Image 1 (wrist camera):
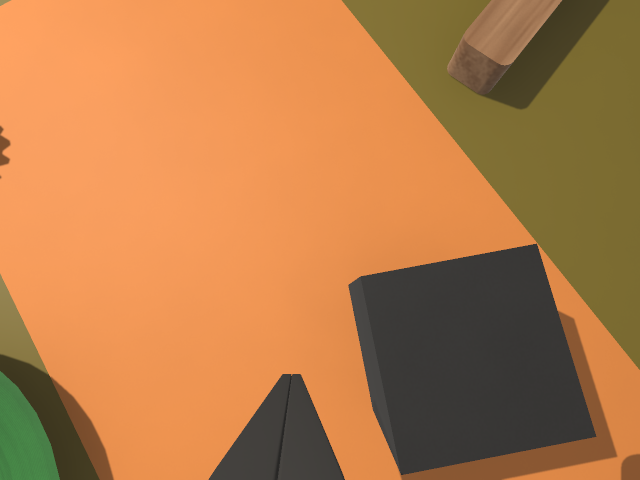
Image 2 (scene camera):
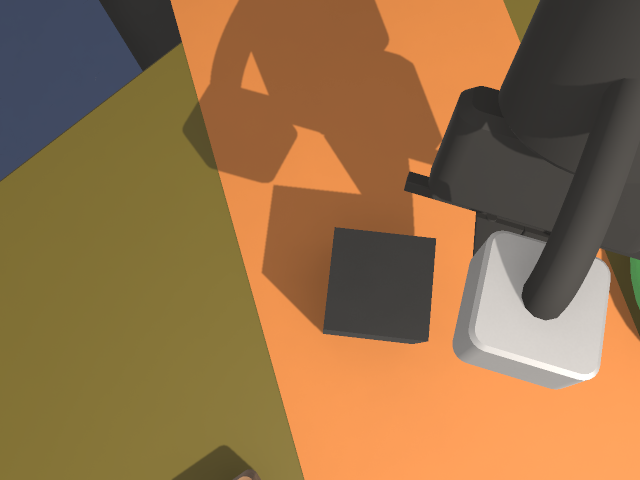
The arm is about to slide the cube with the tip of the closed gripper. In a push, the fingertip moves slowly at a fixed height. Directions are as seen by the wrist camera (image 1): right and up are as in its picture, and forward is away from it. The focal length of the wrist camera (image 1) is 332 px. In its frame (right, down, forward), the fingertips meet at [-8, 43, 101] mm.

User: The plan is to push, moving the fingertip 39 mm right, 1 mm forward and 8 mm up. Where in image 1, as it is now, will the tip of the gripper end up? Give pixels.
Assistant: [421, 355]

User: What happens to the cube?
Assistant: It slides along with almost no turn.

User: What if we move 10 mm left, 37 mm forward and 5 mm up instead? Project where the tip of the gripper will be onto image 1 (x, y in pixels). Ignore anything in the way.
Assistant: [275, 332]

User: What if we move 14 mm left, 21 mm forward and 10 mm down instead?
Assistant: [258, 383]

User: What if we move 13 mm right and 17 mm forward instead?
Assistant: [331, 361]

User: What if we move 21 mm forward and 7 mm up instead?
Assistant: [296, 339]
